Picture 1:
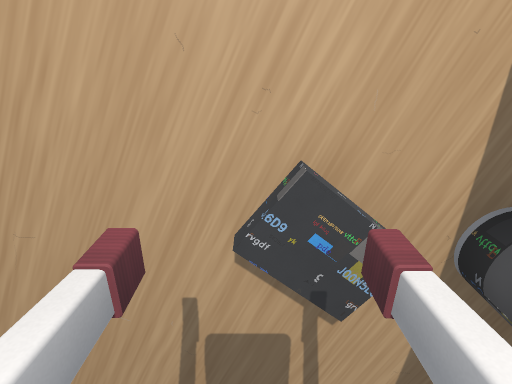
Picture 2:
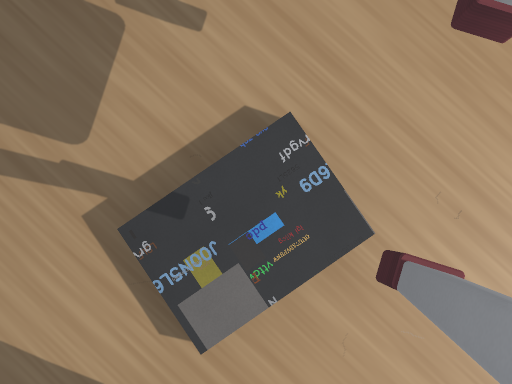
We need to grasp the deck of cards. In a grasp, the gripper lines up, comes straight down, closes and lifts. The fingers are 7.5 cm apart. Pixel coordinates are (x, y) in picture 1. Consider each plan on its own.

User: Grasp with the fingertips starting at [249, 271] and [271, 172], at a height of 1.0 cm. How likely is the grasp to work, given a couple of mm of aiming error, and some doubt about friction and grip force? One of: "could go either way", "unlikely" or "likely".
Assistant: unlikely

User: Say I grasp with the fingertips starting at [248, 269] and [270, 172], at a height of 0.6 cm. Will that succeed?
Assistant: No.
